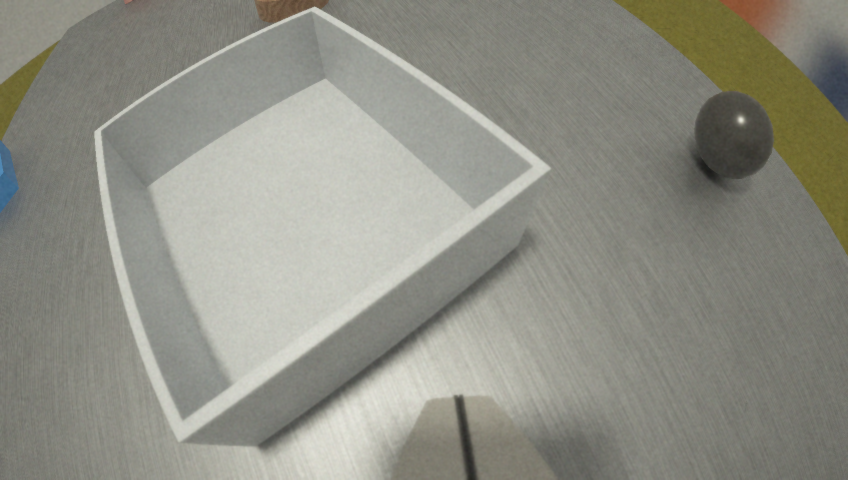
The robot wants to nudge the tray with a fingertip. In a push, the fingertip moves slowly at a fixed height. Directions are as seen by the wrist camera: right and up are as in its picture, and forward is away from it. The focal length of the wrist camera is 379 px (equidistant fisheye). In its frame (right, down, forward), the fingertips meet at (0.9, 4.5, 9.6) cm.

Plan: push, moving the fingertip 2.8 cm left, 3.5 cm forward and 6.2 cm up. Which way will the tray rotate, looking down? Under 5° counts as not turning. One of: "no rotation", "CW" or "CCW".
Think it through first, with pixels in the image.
The push goes from (457, 407) to (371, 191).
In the image, it goes mostly up.
The center of mass is at (280, 188). Projected to the push's height, it's at (271, 170).
The push's line passes right of the center of mass.
Pushing up, right of the center of mass, turns it counterclockwise.
Answer: CCW

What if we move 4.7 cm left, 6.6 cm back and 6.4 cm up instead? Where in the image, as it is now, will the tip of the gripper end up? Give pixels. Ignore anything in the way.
(103, 79)

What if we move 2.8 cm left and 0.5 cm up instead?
(355, 388)

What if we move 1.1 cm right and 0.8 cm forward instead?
(491, 394)

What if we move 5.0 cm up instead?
(460, 223)

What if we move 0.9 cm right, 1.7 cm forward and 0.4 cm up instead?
(482, 372)
